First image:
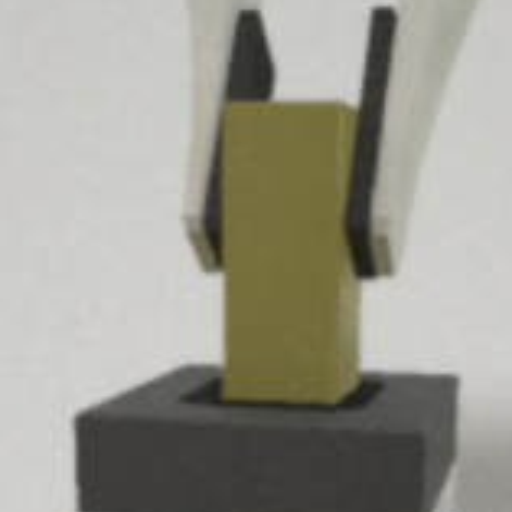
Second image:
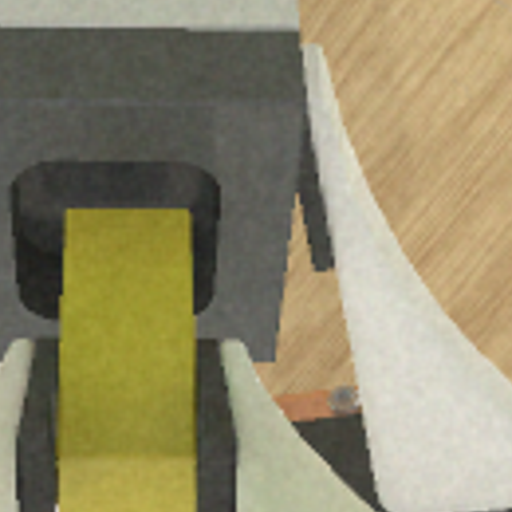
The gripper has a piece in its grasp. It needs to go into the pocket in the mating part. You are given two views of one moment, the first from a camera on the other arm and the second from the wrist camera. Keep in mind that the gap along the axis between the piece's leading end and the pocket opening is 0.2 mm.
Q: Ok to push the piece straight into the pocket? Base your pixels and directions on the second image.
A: Yes. It's lined up and straight, so push it straight in.

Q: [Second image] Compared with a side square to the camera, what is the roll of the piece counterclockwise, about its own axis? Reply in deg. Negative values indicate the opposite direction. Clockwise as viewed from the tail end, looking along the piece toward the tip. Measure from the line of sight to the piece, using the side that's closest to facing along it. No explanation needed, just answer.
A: 0
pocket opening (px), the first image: [286, 391]
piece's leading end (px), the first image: [293, 392]
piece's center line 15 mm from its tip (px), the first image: [295, 241]
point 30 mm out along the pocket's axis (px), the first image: [290, 85]
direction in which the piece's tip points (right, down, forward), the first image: [-0.01, 0.97, 0.25]
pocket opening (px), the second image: [115, 246]
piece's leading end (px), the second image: [127, 260]
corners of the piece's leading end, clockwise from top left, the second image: [65, 206], [190, 206], [185, 310], [69, 309]
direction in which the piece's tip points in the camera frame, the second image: [-0.02, -0.77, 0.64]
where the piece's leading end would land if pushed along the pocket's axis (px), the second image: [127, 258]
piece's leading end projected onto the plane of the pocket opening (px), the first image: [293, 394]
